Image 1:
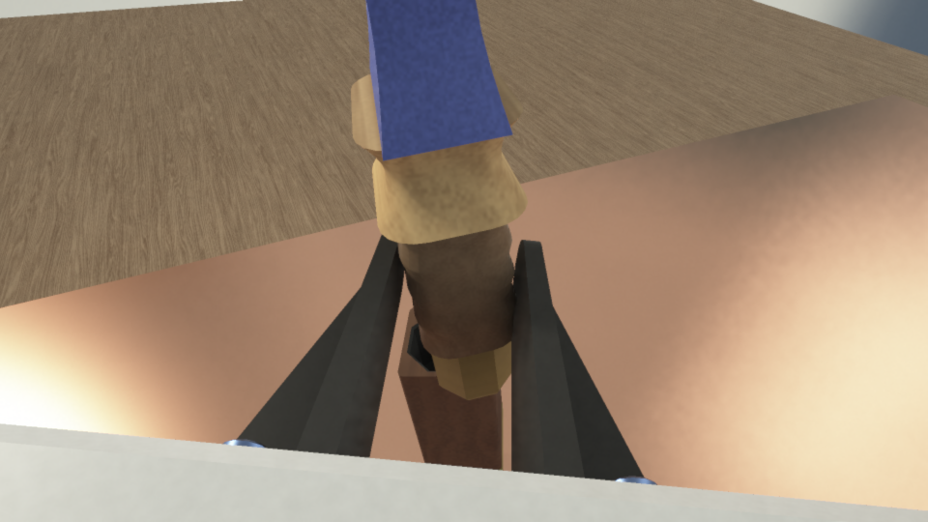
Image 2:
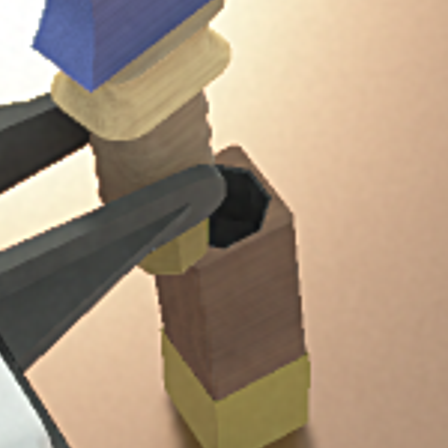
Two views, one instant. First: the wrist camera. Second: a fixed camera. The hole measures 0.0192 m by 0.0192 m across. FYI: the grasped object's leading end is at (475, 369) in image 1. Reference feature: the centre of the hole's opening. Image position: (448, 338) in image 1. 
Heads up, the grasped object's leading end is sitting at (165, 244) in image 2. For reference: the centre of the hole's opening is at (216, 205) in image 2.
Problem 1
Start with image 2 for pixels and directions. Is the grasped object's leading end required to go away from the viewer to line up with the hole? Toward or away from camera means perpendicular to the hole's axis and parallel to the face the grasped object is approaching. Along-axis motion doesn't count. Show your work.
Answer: Image 2: leading end at (165, 244), hole at (216, 205)
Image 1: leading end at (475, 369), hole at (448, 338)
Let g be the gap along the axis, d the offset away from image 2's camera, and s the offset to the right in image 2
s ≈ -11.1 mm
In image 2 it looks -6.1 mm out along the axis: 0.63 g + 0.78 d + 0.01 s = -6.1
In image 1 it looks 4.7 mm across the axis (right is positive): -0.81 d + 0.59 s = 4.7
Solving: g = 7.7 mm, d = -13.9 mm
Final answer: Yes

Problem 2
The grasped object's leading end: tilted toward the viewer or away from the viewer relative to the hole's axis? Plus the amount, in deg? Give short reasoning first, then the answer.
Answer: If it were straight, the grasped object would be seen about 38° from end-on
It's seen about 40° from end-on
Its tail end leans 40 - 38 = 2° away from the viewer, so its leading end points toward the viewer
Final answer: Toward, 2°

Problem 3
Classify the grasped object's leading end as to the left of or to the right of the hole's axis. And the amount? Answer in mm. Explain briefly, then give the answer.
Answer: Leading end at (165, 244), hole at (216, 205)
Gap along the axis ≈ 7.8 mm
Pushed straight in, it lands at (169, 268)
Its miss has a component of 55.9 px to the left
Scale that way ≈ 5.06 px/mm
Offset = 55.9 / 5.06 = 11.0 mm
Final answer: Left, 11.0 mm
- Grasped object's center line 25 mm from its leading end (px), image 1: (461, 286)
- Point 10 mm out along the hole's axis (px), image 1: (443, 311)
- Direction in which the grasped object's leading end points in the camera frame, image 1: [0.12, 0.77, 0.63]
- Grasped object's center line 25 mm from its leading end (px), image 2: (153, 157)
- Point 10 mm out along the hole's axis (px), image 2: (212, 173)
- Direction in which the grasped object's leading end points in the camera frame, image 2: [0.05, 0.51, 0.86]
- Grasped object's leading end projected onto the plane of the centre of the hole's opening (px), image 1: (477, 390)

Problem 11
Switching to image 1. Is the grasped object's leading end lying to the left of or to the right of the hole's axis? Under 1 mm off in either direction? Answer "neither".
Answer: Right

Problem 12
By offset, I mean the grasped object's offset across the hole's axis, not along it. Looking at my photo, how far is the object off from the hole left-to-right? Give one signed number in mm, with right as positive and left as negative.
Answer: +5.2 mm
